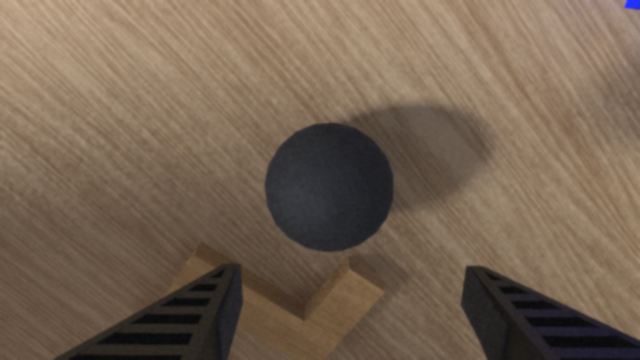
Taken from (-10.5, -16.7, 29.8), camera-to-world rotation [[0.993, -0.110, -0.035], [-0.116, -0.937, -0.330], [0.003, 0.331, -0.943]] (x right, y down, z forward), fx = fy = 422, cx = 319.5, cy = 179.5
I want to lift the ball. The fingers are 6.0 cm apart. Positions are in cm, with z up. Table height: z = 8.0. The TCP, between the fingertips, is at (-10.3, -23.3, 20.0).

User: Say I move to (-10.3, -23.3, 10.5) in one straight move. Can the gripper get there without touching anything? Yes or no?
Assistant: No
